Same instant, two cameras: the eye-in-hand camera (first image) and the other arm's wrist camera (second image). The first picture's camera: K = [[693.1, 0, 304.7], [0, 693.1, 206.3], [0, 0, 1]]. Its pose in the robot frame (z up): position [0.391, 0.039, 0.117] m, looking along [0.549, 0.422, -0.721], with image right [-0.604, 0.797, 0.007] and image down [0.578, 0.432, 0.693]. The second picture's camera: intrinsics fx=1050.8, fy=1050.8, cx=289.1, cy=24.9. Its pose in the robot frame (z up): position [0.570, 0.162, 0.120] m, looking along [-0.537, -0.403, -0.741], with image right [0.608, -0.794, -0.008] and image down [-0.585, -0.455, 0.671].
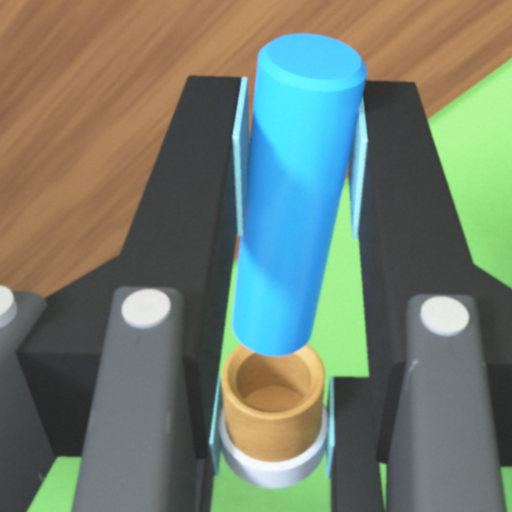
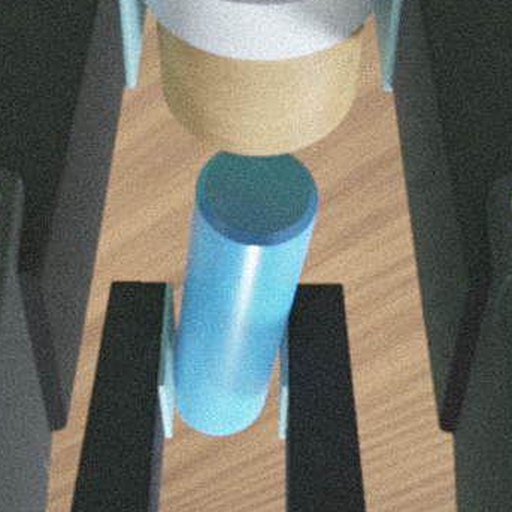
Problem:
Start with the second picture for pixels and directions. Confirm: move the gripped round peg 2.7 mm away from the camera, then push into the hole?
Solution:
No. Swing the gripped round peg's back end 6° right, pivoting on its tip. Then make that move, and slide it straight in.
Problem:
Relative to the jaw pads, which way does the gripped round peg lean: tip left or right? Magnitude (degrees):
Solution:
Right, 6°
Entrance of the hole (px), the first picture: x=273, y=372
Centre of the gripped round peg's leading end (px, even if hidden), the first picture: x=272, y=327
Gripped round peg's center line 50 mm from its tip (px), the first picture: x=305, y=111
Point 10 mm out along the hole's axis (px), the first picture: x=273, y=343
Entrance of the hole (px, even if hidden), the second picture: x=259, y=78
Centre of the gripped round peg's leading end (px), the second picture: x=258, y=187
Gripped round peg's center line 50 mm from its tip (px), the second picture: x=222, y=365
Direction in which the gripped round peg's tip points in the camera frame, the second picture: [0.14, -0.68, -0.72]
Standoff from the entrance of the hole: 18.0 mm
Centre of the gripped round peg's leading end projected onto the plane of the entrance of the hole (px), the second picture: x=259, y=96
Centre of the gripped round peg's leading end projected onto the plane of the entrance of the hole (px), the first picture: x=272, y=383
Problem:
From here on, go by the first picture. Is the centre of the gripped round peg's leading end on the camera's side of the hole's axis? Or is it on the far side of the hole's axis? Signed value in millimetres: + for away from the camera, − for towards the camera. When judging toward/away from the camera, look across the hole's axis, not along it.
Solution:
-2.7
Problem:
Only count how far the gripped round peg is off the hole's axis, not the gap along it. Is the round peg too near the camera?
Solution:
Yes
